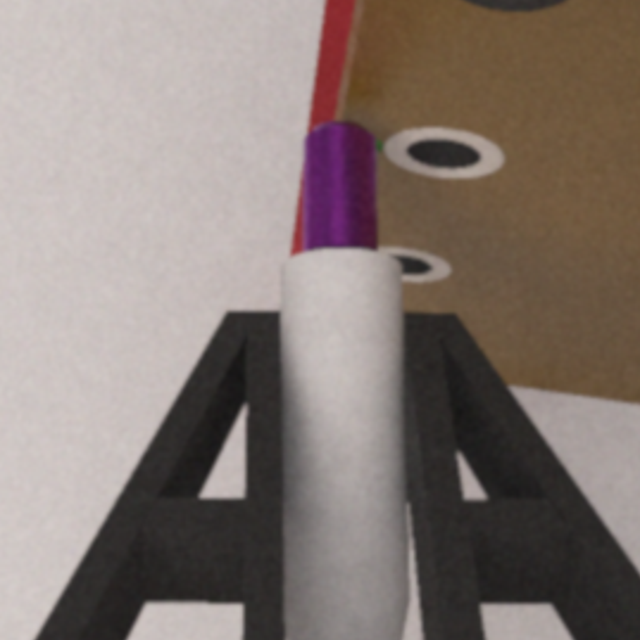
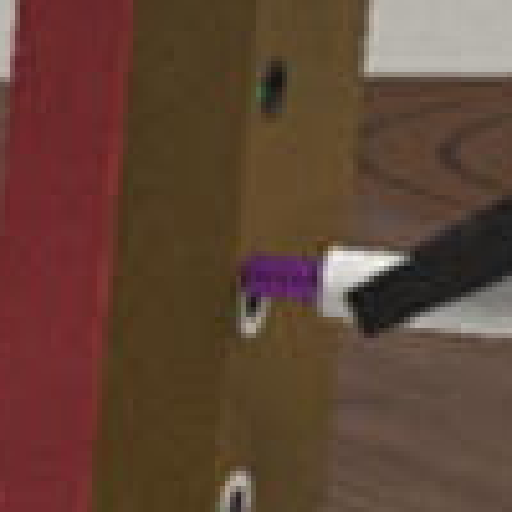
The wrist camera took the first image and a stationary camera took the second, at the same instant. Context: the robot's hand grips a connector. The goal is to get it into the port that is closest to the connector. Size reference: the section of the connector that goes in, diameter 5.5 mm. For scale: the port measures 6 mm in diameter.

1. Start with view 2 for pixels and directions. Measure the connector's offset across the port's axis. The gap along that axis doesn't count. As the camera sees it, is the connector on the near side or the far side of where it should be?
the near side

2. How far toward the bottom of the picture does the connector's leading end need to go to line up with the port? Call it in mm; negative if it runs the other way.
3.1

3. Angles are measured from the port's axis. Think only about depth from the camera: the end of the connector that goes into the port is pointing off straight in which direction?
Toward the camera

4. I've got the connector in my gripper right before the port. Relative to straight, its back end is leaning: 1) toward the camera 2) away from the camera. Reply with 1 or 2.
2

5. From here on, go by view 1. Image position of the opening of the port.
(443, 153)

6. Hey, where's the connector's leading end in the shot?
(339, 130)

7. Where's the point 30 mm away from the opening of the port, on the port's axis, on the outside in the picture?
(401, 534)

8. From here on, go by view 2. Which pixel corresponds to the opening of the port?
(254, 299)

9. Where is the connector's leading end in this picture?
(244, 273)

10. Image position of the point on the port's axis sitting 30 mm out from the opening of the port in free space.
(472, 330)

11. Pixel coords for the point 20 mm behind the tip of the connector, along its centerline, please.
(397, 290)

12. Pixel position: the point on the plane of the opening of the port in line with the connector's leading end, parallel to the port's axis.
(233, 272)

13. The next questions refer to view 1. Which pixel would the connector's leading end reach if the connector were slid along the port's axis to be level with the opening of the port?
(342, 112)

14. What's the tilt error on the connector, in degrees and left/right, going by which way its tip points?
7.8° left

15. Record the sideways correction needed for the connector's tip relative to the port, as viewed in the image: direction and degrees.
Right, 7.8°
